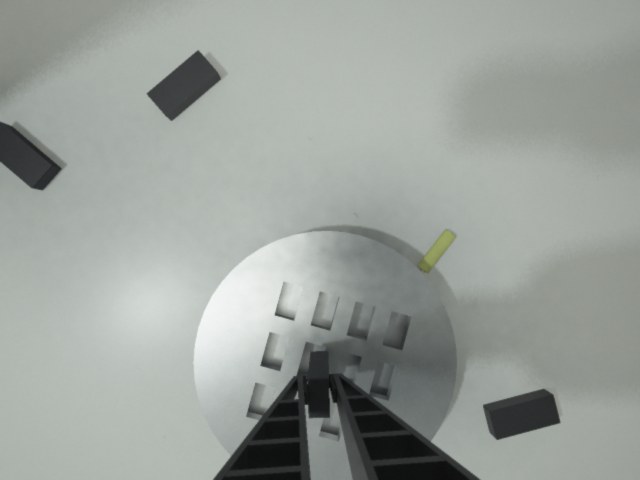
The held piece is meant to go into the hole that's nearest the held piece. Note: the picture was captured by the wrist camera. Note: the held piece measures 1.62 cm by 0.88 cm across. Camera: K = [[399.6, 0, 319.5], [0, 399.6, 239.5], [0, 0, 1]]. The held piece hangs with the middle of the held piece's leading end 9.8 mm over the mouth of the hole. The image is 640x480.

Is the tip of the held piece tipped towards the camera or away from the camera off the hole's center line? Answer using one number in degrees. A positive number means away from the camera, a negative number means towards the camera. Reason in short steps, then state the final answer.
If it were straight, the held piece would be seen about 17° from end-on
It's seen about 19° from end-on
Its rear end leans 19 - 17 = 2° away from the camera, so its tip points towards the camera
So: -2
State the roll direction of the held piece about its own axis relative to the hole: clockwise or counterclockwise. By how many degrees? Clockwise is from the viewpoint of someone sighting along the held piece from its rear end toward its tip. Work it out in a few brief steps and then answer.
Across its tip, its midline runs from (311,367) to (327,367)
Matched to the hole, that would run from (312,365) to (327,369)
So it's rolled about 17° counterclockwise
So: 17° counterclockwise
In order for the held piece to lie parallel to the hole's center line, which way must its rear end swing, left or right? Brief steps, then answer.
Tip at (319,367)
30 mm back along its center line: (318,391)
If it were straight, that would be at (321,389)
The difference has a component of 2.9 px left
At about 2.4 px/mm, that's 2.9 / 2.4 = 1.2 mm
Its rear end leans asin(1.2 / 30) = 2° that way, so its tip points right
So: Right
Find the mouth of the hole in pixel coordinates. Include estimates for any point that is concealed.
(311,361)
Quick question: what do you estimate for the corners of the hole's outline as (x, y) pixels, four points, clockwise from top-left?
(305,341), (325,347), (316,381), (296,375)
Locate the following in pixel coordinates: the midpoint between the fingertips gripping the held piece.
(317,380)
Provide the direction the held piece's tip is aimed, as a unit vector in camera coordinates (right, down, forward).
[0.01, -0.02, 1.00]
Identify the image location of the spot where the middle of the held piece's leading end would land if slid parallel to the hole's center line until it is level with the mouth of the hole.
(319,361)
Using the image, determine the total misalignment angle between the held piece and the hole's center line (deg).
3
